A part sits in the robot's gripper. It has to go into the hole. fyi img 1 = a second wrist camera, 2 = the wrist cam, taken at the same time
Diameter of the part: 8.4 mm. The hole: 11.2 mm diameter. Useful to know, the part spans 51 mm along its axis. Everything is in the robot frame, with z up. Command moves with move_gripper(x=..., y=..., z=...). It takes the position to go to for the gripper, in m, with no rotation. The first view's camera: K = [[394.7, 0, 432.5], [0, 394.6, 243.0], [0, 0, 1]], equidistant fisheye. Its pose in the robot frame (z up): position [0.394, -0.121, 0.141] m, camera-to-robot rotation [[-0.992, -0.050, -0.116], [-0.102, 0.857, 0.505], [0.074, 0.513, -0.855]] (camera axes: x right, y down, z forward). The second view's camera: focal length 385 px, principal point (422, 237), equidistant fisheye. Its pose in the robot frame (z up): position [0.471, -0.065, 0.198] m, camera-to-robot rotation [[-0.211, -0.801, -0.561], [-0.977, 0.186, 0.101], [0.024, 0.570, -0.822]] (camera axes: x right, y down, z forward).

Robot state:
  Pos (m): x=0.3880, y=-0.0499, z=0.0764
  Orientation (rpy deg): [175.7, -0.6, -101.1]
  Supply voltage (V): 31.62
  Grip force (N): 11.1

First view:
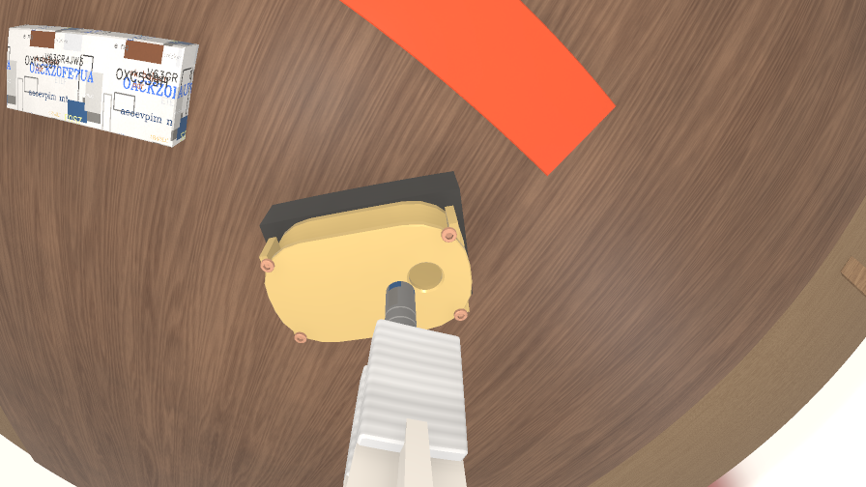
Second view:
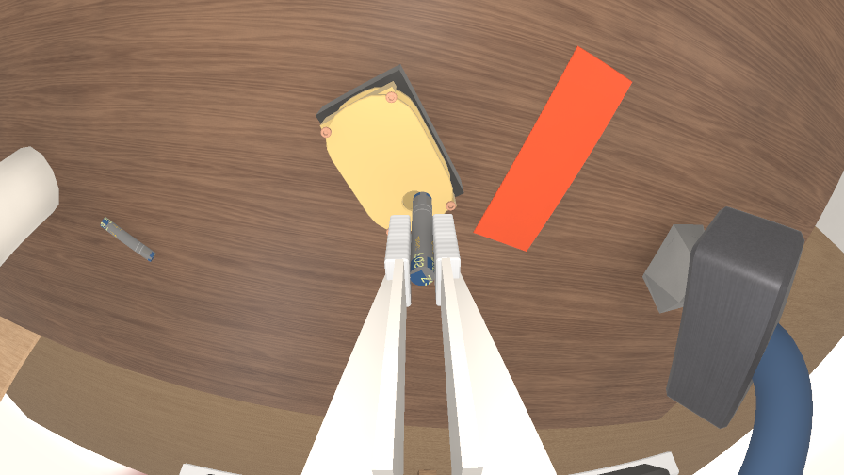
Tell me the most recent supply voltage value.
31.62 V

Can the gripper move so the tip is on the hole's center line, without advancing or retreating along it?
move_gripper(x=0.3792, y=-0.0443, z=0.0764)
